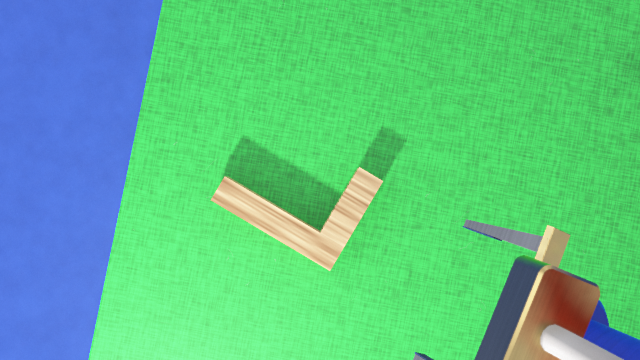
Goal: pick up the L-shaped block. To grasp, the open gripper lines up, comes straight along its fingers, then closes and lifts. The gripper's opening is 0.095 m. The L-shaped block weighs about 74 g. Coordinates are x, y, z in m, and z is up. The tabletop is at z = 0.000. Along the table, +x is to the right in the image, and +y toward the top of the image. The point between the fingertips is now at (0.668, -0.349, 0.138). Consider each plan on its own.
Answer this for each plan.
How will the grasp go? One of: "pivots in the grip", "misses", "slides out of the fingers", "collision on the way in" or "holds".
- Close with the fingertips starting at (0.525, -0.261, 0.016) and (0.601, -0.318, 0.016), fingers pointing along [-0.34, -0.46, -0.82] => collision on the way in
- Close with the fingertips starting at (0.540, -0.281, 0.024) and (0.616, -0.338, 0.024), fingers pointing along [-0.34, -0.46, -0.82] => holds
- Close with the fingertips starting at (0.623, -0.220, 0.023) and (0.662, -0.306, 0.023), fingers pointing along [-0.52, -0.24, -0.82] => misses
